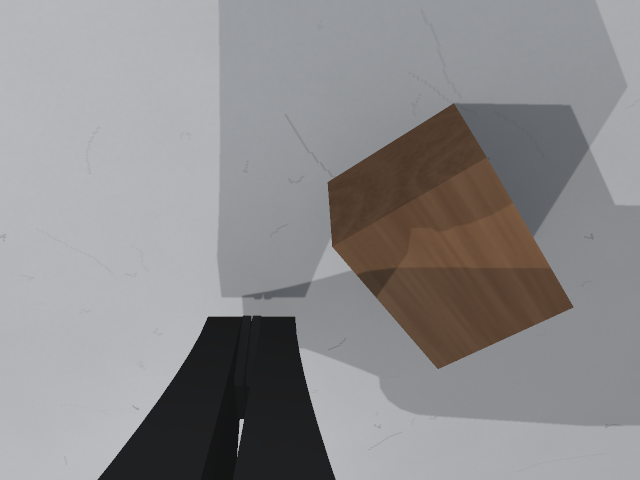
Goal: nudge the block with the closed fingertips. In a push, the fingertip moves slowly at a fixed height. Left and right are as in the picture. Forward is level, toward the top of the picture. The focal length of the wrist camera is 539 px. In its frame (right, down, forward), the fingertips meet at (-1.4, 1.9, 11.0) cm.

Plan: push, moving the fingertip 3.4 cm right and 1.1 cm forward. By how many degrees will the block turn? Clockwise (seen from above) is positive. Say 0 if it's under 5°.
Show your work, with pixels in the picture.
The push goes from (253, 332) to (427, 290).
In the picture, it goes mostly right.
The center of mass is at (445, 242). Projected to the push's height, it's at (440, 229).
The push's line passes below the center of mass.
Pushing right, below the center of mass, turns it counterclockwise.
Answer: -40
